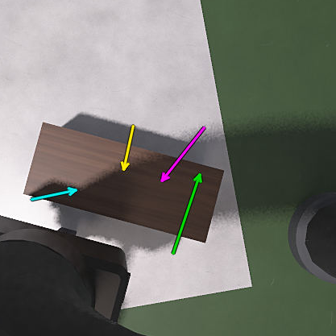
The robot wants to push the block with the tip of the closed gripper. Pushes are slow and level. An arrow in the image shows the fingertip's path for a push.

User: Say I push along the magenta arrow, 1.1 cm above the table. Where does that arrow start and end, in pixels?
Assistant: From (204, 127) to (162, 180)

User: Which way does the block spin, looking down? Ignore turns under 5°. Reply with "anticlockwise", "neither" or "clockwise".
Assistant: clockwise
